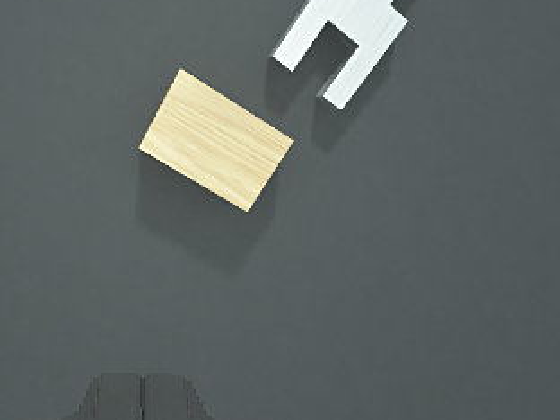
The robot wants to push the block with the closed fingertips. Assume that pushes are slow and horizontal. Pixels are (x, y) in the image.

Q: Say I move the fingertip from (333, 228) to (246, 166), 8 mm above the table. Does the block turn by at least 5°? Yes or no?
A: No
